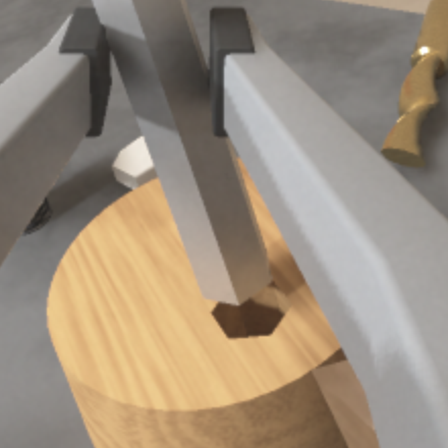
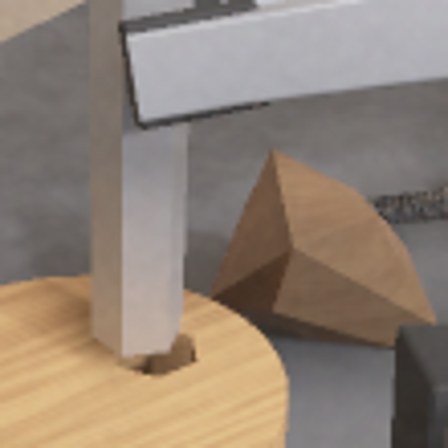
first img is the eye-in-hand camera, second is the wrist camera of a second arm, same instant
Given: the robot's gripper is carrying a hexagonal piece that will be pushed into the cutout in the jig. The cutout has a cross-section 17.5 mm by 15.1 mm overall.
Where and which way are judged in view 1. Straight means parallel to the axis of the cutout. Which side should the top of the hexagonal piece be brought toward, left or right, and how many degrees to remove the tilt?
Right, 3°
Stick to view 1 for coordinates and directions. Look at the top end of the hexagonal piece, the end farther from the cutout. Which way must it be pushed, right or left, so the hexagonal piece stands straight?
Right
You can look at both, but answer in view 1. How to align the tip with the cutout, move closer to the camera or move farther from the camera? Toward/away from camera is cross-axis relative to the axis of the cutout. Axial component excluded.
Closer
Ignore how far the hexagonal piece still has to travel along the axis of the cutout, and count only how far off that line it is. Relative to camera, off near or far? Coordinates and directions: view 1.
Far
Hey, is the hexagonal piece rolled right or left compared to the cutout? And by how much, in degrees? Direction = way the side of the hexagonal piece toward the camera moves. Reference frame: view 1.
Left, 23 degrees
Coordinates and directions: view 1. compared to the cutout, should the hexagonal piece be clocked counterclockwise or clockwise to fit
counterclockwise
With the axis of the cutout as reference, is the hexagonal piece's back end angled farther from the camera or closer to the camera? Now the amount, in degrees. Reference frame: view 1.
Closer, 1 degree
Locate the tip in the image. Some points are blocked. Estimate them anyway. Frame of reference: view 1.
(235, 275)
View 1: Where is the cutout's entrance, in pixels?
(251, 308)
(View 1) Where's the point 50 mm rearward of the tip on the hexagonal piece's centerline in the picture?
(166, 75)
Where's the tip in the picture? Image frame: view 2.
(137, 330)
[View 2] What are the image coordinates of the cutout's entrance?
(154, 351)
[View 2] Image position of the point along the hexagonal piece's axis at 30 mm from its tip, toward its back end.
(138, 190)
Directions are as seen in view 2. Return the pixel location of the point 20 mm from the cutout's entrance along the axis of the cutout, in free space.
(153, 260)
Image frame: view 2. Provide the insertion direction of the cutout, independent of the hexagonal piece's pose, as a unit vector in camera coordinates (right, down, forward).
[0.01, 0.86, 0.51]
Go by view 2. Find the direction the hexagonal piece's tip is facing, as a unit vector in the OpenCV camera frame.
[-0.02, 0.84, 0.55]
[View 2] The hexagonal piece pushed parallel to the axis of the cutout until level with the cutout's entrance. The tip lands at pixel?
(137, 358)
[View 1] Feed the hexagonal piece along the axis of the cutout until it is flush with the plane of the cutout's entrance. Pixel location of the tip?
(242, 297)
